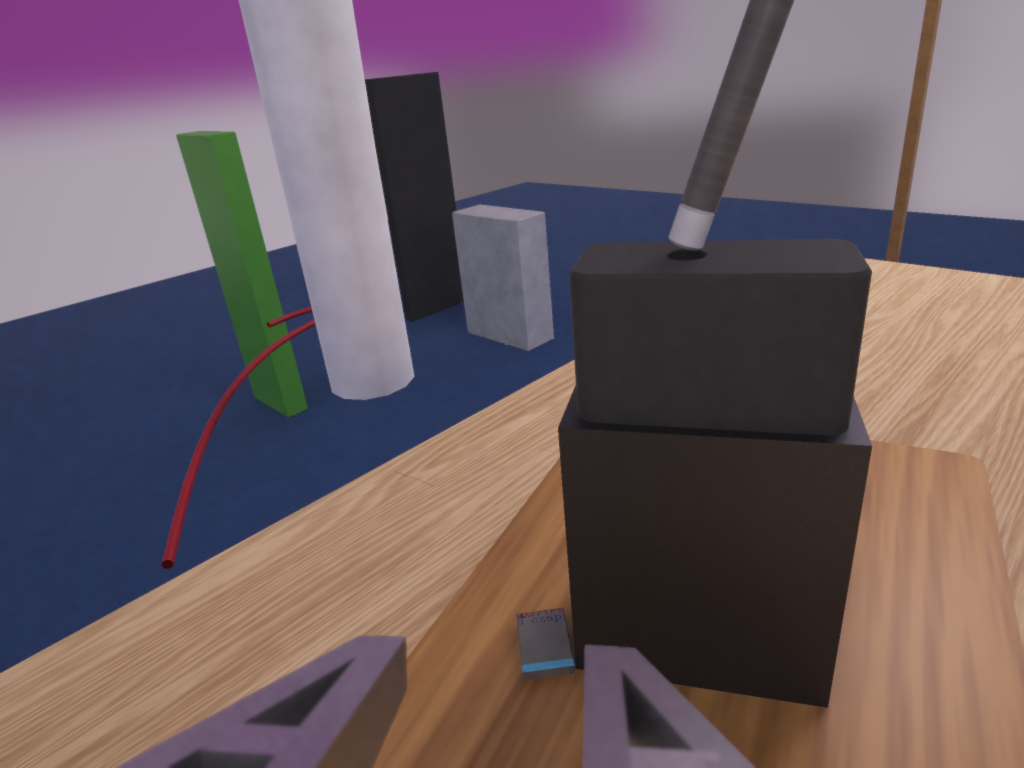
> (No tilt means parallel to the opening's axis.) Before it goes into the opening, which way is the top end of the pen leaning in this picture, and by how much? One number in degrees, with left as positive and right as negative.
-18.2°

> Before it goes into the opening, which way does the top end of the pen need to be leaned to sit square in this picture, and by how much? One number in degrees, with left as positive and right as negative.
18.2°
